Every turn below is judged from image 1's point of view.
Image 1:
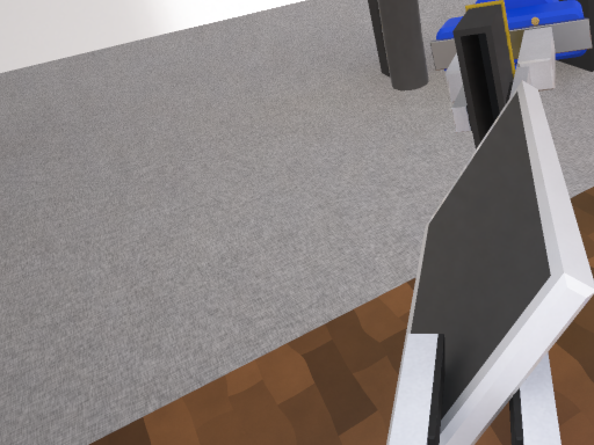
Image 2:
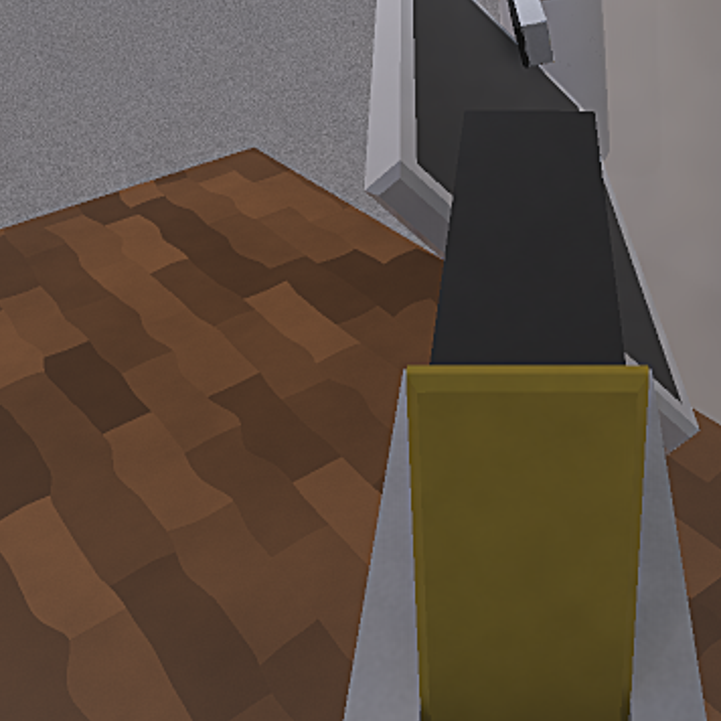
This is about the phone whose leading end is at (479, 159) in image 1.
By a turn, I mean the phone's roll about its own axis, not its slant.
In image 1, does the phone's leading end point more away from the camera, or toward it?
away
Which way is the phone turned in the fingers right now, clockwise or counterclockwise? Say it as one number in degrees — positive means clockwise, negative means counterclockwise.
31
